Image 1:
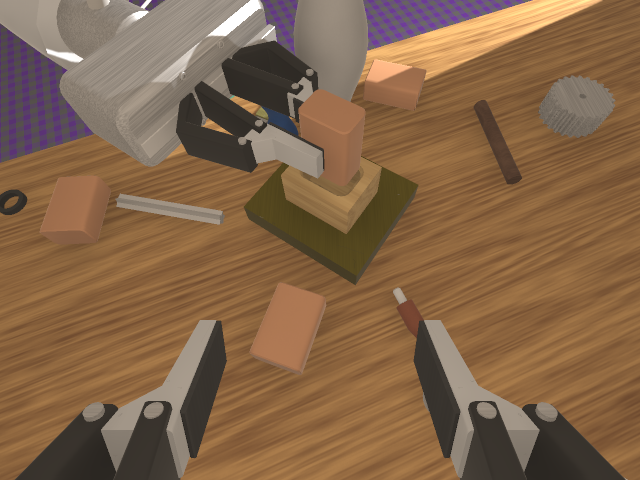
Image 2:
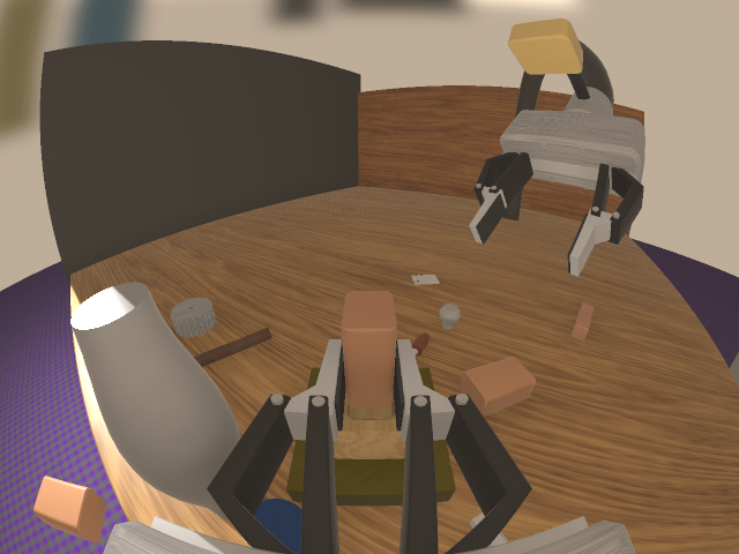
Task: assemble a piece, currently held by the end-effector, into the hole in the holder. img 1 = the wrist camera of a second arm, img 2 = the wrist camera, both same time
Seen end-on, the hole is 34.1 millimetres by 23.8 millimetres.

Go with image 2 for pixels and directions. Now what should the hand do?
It's lined up and straight, so guide it straight in.
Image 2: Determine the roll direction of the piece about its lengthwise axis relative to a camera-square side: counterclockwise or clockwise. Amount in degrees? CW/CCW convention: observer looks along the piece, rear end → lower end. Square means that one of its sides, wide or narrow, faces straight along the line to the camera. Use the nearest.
0°
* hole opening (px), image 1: (331, 171)
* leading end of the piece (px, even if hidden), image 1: (331, 165)
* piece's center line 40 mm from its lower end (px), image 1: (331, 118)
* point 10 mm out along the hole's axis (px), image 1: (331, 161)
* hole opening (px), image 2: (371, 390)
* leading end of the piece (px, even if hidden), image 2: (369, 384)
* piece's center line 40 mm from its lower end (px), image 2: (369, 319)
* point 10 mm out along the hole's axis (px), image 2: (371, 377)
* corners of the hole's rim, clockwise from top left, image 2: (349, 368), (392, 368), (396, 416), (346, 416)
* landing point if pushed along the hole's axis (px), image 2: (369, 390)
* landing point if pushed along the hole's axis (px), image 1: (331, 170)
